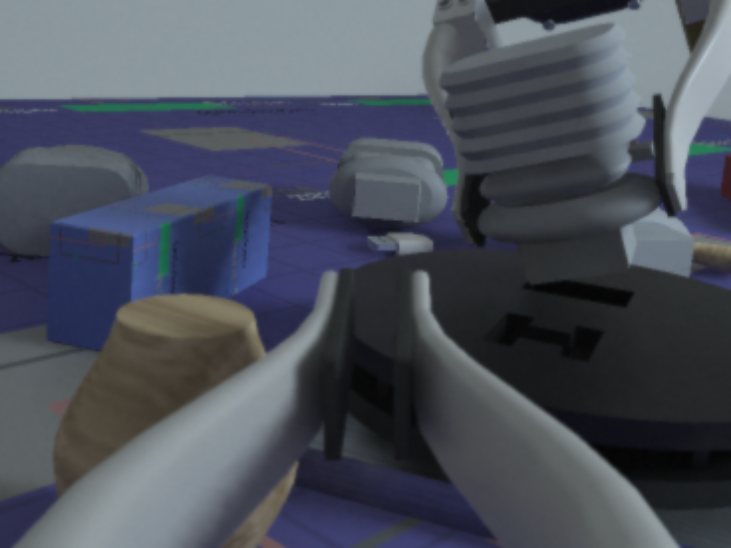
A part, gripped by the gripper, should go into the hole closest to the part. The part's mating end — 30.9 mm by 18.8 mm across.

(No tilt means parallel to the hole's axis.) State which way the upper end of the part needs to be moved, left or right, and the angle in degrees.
Right, 20 degrees

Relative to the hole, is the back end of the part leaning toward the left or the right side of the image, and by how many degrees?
Toward the left side, 20 degrees

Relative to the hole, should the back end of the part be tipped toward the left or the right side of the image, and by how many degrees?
Toward the right side, 20 degrees

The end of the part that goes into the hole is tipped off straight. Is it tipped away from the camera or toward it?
away
